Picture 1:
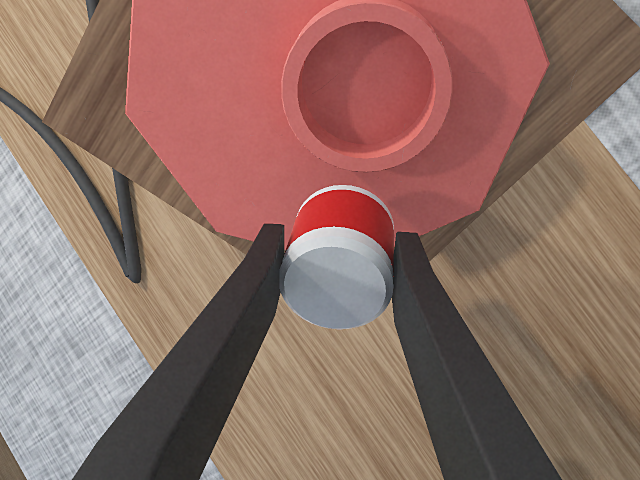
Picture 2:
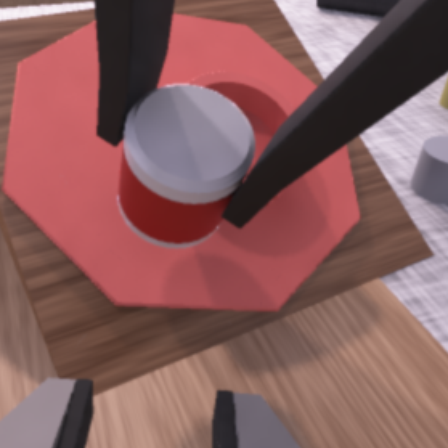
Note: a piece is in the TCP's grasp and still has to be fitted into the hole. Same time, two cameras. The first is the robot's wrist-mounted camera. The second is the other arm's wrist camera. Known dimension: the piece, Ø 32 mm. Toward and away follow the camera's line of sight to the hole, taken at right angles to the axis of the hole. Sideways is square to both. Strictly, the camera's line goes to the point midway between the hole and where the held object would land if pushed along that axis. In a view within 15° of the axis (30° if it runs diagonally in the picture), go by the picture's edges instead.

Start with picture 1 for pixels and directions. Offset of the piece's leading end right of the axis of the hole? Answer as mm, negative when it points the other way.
-3.5
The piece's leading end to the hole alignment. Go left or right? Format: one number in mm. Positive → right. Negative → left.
3.5
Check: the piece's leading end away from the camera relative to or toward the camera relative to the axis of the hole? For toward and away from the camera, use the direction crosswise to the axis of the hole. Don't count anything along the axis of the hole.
Away
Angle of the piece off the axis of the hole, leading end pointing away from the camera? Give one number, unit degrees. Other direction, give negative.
-1
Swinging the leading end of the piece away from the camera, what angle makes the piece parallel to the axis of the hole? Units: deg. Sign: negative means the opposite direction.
1
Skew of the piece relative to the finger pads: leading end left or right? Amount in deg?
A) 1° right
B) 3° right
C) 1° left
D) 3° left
B
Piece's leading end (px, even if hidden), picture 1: (344, 226)
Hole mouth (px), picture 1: (365, 94)
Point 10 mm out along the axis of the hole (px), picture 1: (365, 104)
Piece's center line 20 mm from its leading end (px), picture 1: (339, 260)
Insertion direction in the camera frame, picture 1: [0.08, -0.52, 0.85]
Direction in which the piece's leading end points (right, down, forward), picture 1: [0.12, -0.53, 0.84]
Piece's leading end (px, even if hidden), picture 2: (171, 202)
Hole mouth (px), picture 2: (239, 127)
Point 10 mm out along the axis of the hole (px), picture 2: (249, 109)
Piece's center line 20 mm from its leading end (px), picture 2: (182, 164)
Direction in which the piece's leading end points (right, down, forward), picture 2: [-0.18, 0.41, 0.89]
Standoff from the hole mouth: 4.3 mm
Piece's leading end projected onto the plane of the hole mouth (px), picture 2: (168, 209)
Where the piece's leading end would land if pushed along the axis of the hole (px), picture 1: (345, 219)
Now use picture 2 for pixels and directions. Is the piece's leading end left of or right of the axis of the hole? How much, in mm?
9.9 mm left
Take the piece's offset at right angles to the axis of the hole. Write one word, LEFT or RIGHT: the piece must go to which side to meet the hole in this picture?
RIGHT
